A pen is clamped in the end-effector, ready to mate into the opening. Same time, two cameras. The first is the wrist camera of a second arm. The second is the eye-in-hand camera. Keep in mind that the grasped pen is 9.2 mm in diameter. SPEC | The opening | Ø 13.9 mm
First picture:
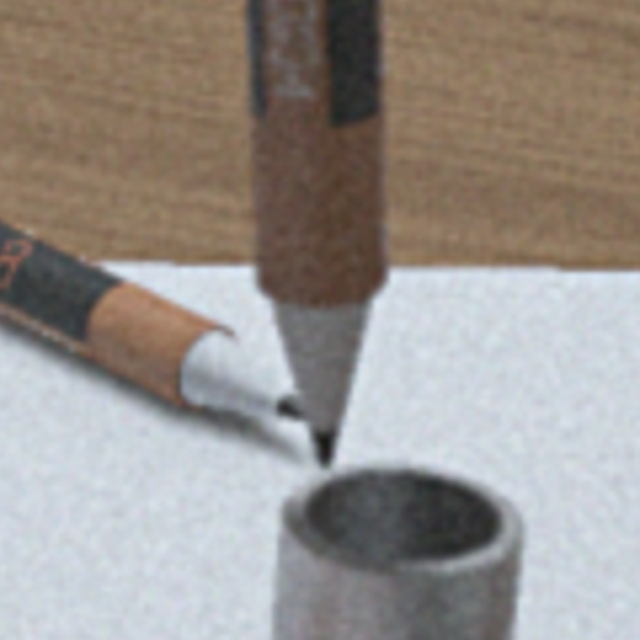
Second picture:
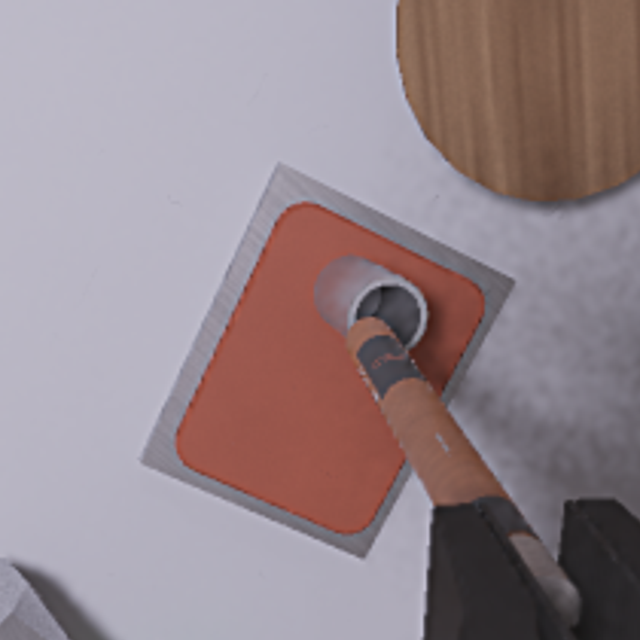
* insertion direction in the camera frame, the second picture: [-0.07, -0.37, 0.93]
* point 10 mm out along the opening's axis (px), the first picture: [416, 384]
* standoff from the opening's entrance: 1.3 mm

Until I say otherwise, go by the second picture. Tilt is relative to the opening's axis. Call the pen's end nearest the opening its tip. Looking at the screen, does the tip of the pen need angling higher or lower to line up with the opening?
Lower

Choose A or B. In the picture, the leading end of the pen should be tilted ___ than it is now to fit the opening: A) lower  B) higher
A
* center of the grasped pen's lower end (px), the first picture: [325, 467]
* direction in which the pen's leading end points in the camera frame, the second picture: [-0.02, -0.45, 0.89]
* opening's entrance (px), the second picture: [387, 318]

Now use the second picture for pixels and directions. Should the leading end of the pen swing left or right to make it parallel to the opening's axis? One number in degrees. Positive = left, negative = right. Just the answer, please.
3
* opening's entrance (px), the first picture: [403, 515]
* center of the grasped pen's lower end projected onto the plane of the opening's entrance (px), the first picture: [324, 483]
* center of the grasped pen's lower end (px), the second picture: [356, 321]
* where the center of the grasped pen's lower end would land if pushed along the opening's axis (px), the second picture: [355, 320]

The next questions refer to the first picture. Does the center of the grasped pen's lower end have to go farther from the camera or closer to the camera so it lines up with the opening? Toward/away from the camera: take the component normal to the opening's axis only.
closer

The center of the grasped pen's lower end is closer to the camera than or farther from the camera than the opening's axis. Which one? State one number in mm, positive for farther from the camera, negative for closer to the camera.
3.6
